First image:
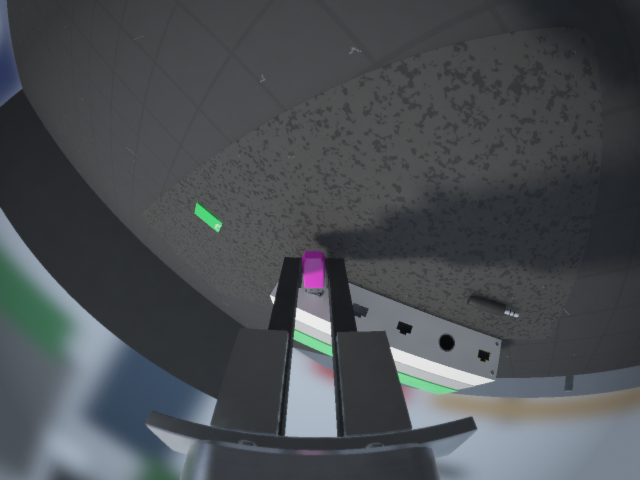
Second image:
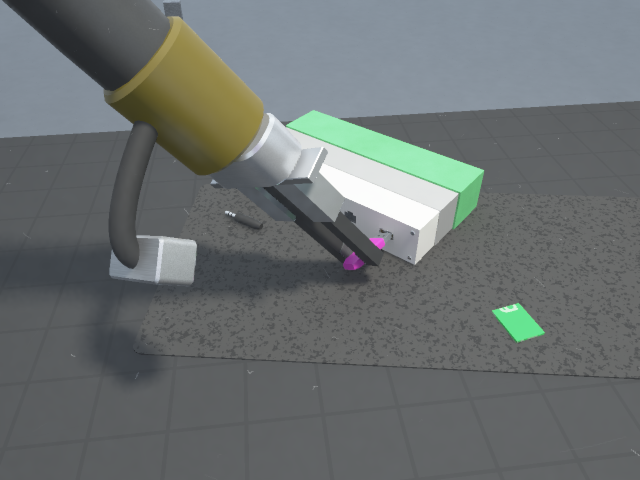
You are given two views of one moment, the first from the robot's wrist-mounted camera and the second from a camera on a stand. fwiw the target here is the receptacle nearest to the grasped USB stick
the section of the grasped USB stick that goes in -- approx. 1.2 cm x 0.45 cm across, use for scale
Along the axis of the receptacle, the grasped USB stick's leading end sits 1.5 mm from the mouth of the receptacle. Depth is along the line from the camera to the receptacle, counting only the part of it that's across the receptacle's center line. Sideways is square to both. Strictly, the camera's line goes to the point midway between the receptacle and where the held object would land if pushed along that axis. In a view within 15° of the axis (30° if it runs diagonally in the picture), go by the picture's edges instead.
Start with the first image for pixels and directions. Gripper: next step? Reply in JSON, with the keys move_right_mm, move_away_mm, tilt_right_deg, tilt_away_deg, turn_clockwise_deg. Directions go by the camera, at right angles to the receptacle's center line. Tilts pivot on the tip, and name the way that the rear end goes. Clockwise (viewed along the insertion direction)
{"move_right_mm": -0.1, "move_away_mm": -0.1, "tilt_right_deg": 2, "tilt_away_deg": 2, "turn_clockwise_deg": 24}

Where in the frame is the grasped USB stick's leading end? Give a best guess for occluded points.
x=314, y=290

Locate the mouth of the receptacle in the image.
x=314, y=291

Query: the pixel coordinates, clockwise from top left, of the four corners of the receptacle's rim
x=308, y=285, x=323, y=291, x=320, y=296, x=306, y=290

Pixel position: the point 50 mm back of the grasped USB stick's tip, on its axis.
x=313, y=257

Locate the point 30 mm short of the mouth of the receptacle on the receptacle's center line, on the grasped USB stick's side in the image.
x=315, y=273

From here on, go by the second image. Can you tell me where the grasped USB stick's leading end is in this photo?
x=385, y=235

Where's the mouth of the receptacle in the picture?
x=386, y=234

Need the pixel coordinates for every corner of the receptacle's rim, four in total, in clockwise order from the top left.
x=380, y=228, x=393, y=234, x=392, y=239, x=380, y=233

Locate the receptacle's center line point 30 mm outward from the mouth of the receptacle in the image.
x=366, y=251

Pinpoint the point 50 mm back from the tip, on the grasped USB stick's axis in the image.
x=351, y=264

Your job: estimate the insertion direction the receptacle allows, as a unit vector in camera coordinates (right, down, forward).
[0.63, -0.49, 0.60]

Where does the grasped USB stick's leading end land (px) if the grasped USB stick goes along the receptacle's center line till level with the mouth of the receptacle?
x=386, y=234

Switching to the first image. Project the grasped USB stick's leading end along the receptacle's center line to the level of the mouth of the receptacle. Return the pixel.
x=314, y=290

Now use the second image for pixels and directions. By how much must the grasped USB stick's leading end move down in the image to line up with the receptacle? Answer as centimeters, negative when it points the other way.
0.0

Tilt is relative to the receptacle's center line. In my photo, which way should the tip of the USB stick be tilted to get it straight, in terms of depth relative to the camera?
Toward the camera

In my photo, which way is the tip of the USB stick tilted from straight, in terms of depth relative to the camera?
Away from the camera
